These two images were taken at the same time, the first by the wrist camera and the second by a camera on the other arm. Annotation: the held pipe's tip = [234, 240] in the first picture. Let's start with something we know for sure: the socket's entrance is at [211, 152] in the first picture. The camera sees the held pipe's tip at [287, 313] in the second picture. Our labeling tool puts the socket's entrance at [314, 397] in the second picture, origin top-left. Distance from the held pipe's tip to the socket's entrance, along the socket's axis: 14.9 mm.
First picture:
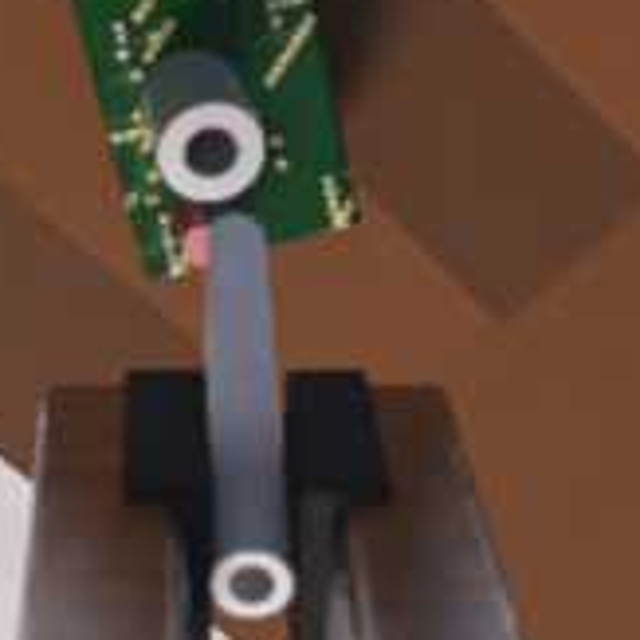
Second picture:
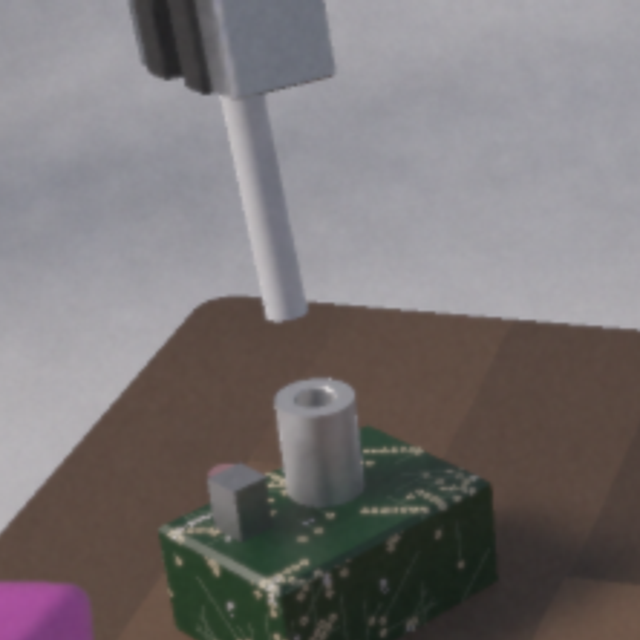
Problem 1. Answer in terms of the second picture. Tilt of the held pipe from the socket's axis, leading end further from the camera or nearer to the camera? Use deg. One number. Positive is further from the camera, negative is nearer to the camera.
-8
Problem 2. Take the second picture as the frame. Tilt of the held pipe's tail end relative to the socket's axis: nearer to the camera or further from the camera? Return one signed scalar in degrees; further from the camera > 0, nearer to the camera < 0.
8
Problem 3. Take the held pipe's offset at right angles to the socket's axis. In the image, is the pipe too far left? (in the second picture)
Yes
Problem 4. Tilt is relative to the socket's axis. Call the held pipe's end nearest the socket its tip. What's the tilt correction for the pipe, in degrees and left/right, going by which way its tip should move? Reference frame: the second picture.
4° left
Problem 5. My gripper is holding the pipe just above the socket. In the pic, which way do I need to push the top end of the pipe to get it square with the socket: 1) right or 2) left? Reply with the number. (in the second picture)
1
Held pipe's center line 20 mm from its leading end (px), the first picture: [240, 351]
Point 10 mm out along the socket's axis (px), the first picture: [227, 194]
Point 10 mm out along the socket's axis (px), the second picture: [307, 338]
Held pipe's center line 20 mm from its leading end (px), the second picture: [260, 181]
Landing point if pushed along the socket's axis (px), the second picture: [298, 402]
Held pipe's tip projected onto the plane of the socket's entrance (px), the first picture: [211, 174]
